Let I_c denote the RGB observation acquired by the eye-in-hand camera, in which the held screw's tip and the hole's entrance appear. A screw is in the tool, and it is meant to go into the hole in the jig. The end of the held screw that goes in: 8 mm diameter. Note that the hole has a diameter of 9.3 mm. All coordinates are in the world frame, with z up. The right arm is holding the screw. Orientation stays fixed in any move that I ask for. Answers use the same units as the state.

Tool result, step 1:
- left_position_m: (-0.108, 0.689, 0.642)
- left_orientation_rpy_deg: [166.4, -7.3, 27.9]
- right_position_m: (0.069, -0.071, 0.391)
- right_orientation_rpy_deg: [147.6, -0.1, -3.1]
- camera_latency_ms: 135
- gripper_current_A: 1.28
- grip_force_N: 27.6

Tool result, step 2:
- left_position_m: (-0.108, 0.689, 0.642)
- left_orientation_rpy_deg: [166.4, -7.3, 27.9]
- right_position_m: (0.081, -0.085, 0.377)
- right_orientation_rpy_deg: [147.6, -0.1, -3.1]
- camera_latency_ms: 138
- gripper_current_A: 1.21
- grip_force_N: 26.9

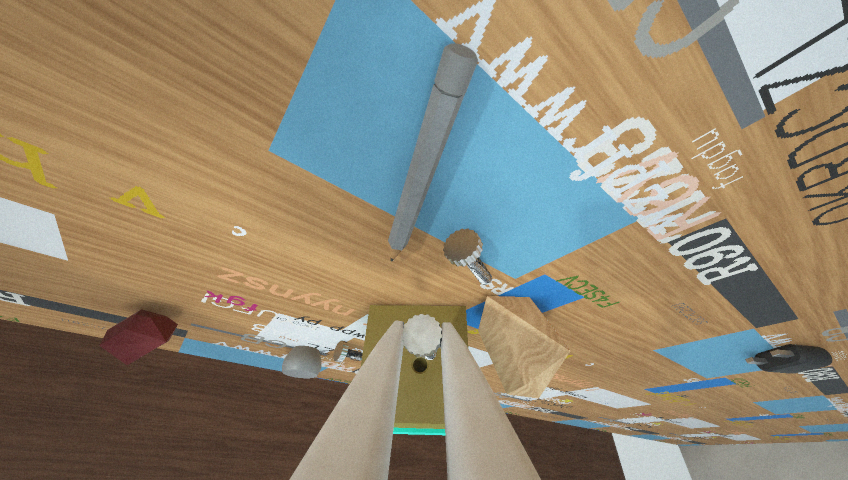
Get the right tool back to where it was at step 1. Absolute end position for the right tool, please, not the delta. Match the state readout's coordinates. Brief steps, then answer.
Now at (0.081, -0.085, 0.377)
Move by (-0.012, 0.014, 0.014)
x: 0.081 - 0.012 = 0.069
y: -0.085 + 0.014 = -0.071
z: 0.377 + 0.014 = 0.391
Answer: (0.069, -0.071, 0.391)
